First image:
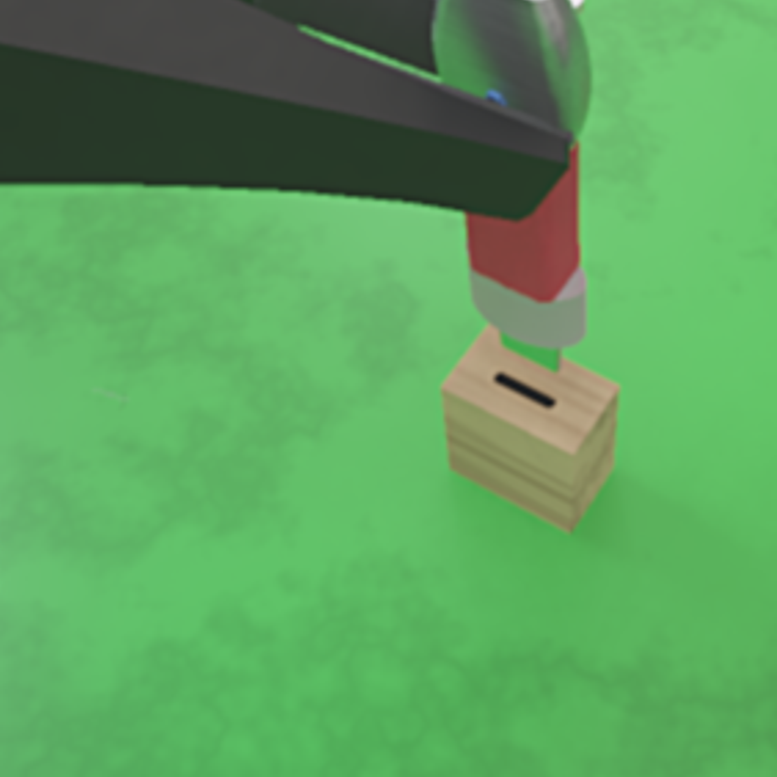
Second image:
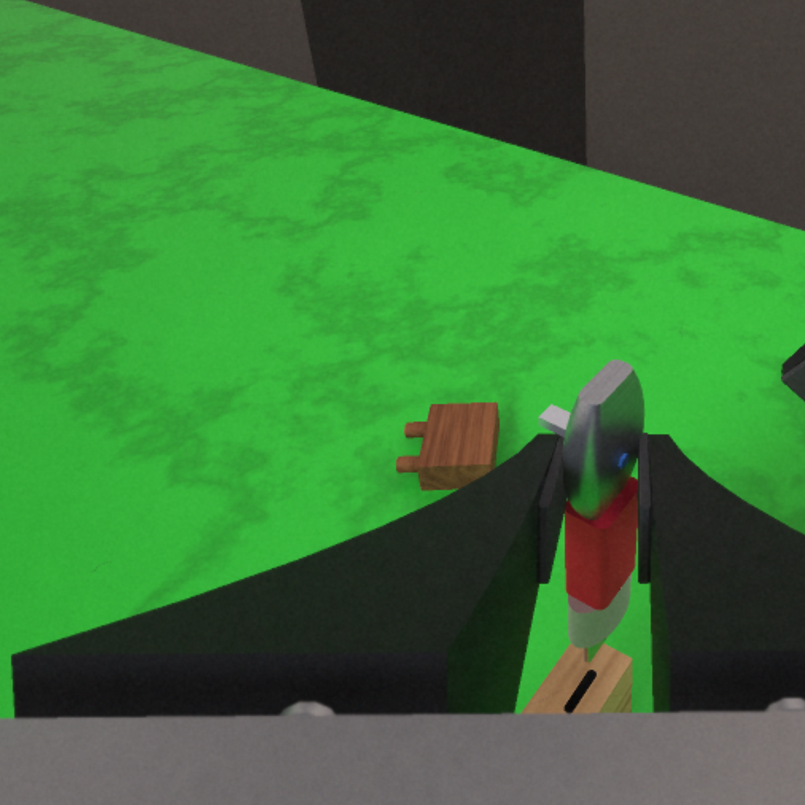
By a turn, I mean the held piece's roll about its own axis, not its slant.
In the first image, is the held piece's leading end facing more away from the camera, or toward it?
Away
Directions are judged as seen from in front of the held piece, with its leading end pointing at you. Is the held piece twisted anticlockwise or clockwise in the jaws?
Anticlockwise
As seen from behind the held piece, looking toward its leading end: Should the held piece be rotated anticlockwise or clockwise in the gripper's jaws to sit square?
Anticlockwise
